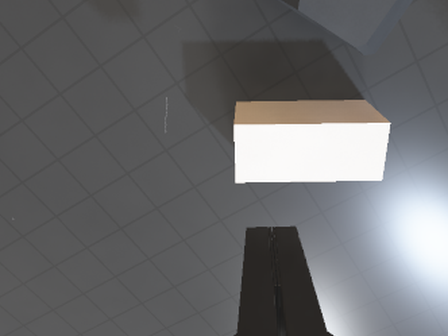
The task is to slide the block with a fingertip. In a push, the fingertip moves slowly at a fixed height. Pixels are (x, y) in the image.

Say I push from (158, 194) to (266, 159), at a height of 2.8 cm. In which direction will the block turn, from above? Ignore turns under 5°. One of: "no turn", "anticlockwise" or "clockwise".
no turn
